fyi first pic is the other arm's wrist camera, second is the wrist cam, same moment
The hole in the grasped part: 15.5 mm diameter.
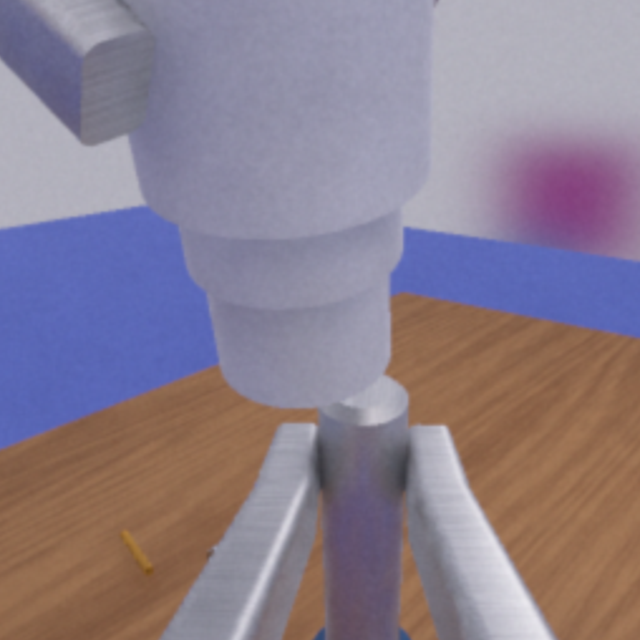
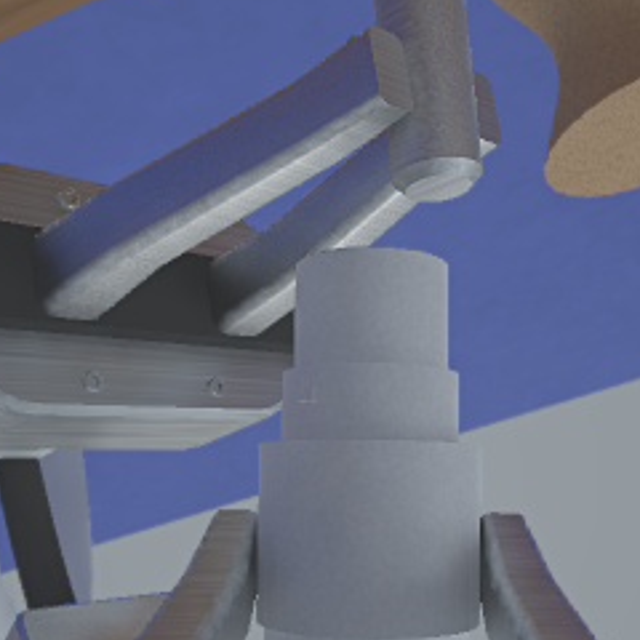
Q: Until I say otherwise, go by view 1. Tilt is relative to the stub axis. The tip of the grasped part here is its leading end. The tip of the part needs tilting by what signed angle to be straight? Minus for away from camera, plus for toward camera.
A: +6.3°

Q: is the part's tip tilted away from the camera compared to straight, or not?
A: yes

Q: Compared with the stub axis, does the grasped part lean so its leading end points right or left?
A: right

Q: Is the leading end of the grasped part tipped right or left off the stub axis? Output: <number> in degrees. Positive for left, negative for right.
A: -2.6

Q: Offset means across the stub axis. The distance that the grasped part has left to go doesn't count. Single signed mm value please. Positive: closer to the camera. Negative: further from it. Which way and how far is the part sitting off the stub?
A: 8

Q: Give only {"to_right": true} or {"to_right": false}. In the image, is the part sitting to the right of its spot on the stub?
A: {"to_right": false}

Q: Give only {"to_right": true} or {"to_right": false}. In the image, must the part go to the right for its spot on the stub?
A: {"to_right": true}
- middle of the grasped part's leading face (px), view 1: [305, 353]
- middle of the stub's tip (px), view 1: [363, 388]
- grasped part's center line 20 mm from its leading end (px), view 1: [293, 235]
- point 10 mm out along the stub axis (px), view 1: [363, 336]
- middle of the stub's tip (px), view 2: [438, 188]
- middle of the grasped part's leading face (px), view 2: [371, 266]
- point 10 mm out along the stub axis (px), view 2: [444, 247]
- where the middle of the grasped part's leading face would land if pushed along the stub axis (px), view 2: [365, 197]
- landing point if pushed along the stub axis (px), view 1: [308, 419]
